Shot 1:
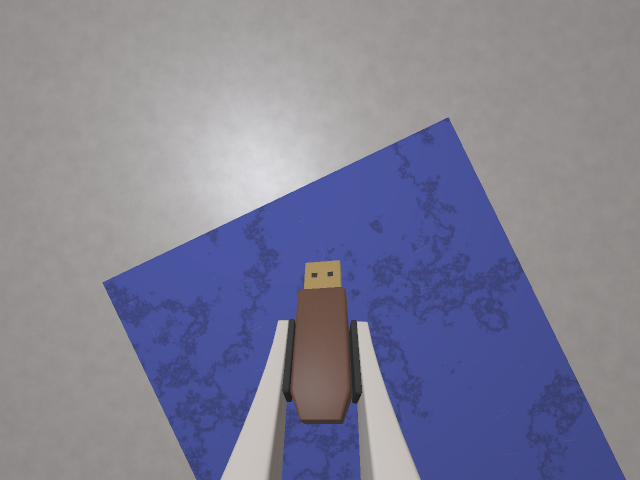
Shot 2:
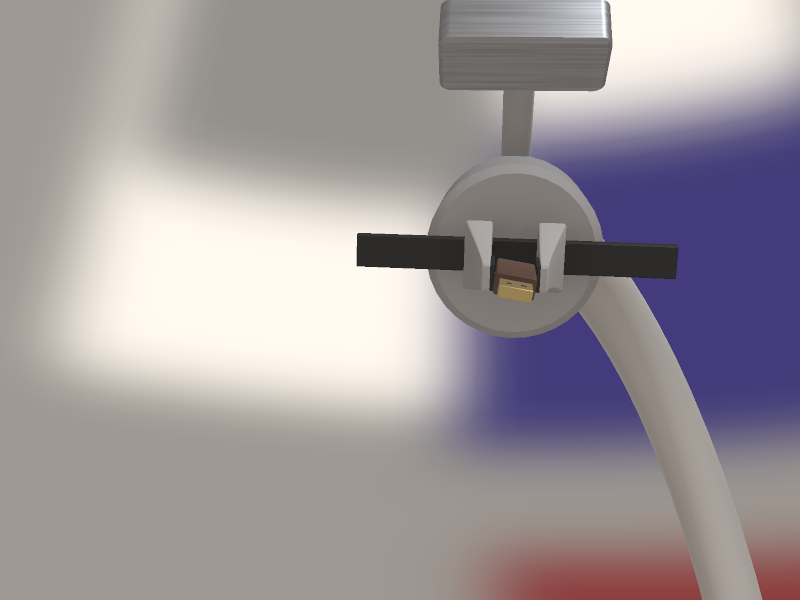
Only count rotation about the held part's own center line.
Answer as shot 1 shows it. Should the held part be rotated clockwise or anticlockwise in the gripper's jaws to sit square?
clockwise

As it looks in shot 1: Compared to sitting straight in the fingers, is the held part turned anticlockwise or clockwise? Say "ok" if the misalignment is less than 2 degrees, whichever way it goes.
anticlockwise

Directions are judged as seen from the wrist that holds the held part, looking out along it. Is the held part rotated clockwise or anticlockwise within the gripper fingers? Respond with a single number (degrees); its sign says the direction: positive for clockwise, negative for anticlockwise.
-8.3

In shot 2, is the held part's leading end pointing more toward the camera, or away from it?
toward
